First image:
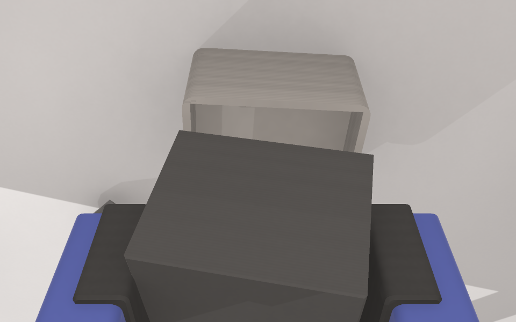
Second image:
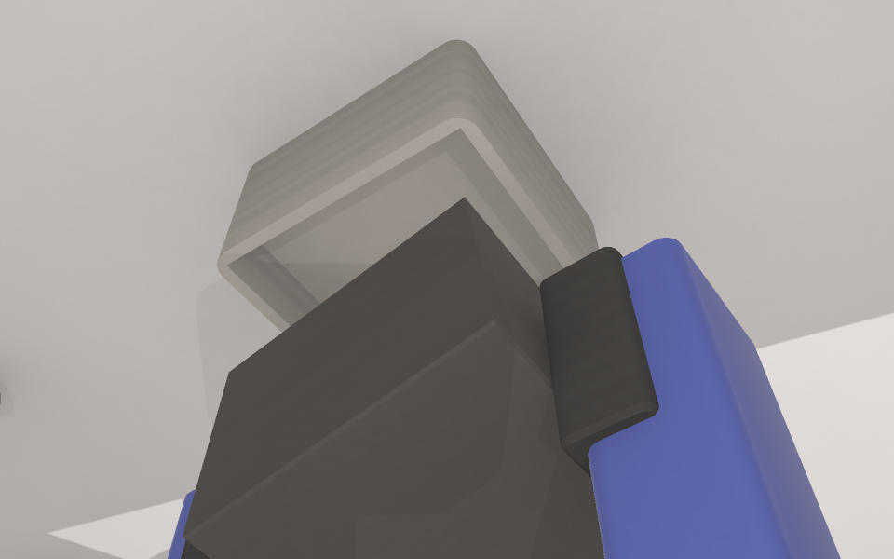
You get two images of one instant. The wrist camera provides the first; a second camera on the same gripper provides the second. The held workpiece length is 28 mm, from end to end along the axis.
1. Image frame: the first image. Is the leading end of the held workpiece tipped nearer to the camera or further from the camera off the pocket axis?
Nearer
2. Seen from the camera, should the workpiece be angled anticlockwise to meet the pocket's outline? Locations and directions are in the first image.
No
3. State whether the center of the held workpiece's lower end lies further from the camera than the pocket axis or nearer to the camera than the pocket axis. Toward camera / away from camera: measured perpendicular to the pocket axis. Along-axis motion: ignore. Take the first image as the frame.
Nearer
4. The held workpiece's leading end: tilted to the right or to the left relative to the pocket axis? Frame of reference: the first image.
Right
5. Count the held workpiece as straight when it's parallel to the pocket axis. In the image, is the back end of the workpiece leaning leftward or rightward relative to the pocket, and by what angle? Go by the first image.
Leftward, 11°
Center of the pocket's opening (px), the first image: (270, 173)
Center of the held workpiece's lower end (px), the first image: (273, 201)
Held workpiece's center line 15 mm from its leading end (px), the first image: (259, 263)
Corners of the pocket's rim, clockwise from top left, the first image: (190, 103), (363, 112), (335, 228), (194, 223)
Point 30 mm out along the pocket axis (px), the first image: (273, 278)
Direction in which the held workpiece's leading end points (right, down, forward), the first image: [0.19, -0.72, 0.67]
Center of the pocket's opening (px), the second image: (420, 295)
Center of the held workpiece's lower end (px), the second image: (436, 384)
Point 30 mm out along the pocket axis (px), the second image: (413, 475)
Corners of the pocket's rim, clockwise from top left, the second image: (226, 265), (460, 127), (605, 324), (391, 421)
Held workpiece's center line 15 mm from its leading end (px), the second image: (444, 461)
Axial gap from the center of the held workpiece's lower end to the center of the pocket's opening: 13.6 mm
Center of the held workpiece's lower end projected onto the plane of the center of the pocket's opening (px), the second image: (437, 313)
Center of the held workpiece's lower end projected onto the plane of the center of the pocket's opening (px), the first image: (271, 160)
